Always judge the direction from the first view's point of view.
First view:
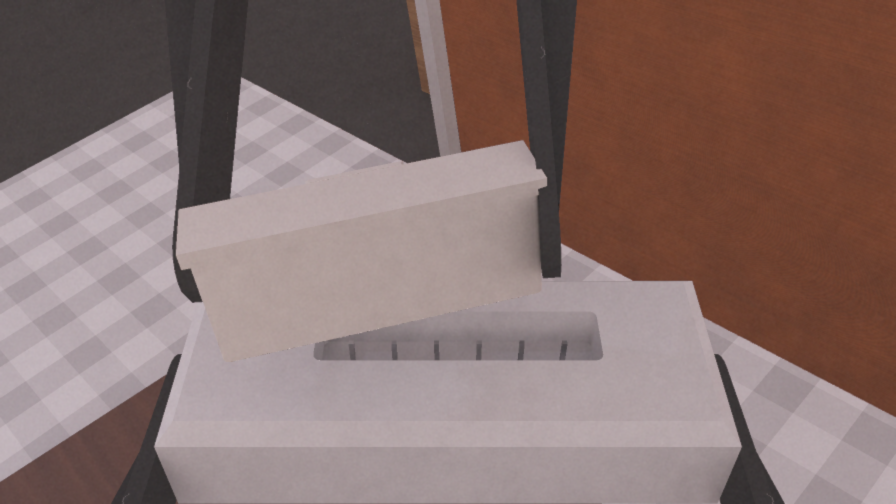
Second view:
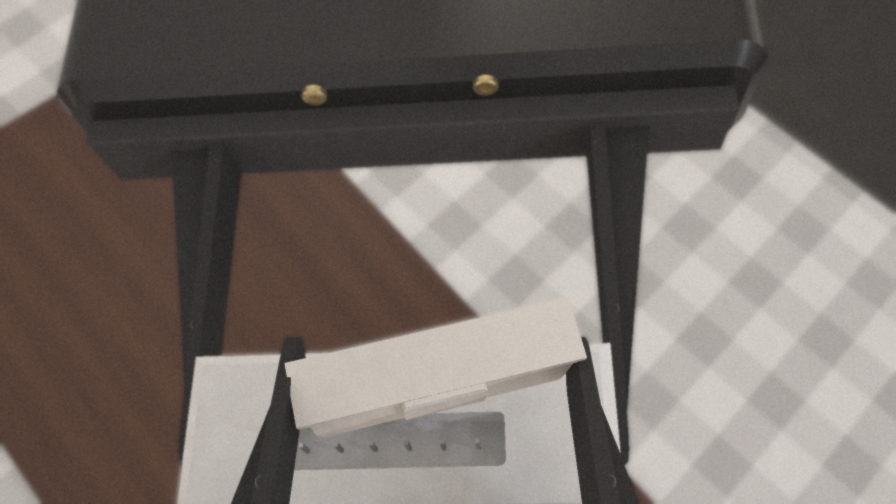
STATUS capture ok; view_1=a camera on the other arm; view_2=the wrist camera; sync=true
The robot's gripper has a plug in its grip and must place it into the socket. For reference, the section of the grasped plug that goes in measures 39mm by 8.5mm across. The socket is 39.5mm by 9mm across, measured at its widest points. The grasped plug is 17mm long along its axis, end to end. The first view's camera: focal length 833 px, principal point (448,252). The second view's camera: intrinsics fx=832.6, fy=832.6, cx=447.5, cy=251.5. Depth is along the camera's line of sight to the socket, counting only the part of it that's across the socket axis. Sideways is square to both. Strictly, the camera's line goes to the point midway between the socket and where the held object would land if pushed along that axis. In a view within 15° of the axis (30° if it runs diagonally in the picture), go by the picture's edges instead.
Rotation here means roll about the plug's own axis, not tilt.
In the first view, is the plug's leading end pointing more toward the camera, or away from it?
away
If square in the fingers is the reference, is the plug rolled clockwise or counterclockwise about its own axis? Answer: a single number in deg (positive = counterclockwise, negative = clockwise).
14
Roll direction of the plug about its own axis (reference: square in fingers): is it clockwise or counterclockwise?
counterclockwise
